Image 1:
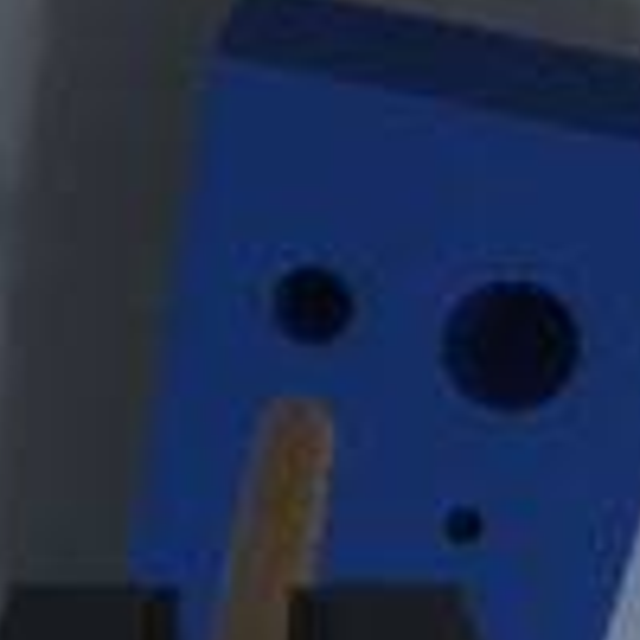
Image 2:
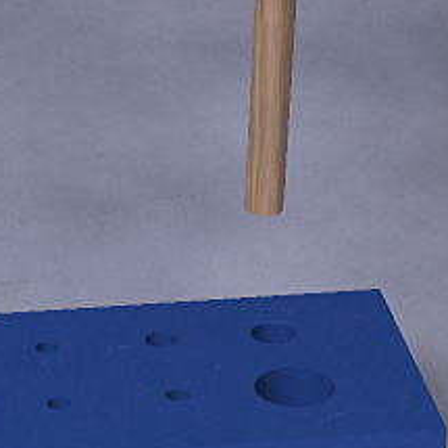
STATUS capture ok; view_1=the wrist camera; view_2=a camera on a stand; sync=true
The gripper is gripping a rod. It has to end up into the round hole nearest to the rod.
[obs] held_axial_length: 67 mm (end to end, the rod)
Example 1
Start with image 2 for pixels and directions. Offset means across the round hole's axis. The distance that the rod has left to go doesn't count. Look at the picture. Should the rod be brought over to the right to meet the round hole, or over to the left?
right

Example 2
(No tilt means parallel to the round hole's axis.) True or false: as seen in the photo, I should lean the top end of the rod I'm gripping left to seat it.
True

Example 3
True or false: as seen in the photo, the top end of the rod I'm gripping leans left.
False

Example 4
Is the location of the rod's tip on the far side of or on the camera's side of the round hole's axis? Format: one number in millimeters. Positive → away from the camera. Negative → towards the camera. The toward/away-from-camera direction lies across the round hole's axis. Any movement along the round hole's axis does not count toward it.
-2

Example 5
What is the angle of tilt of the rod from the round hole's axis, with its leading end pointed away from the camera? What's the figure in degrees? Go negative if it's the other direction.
1
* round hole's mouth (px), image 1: [311, 305]
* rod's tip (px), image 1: [294, 430]
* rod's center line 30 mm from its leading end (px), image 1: [269, 571]
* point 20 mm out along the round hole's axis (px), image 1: [292, 379]
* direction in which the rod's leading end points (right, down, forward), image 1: [0.09, -0.48, 0.87]
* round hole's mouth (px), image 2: [273, 332]
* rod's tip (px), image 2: [263, 207]
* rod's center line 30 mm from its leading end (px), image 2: [273, 49]
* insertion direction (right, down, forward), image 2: [-0.02, 0.87, 0.49]
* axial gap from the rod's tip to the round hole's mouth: 26 mm
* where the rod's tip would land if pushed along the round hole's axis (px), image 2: [261, 336]
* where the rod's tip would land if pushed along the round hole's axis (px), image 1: [320, 331]
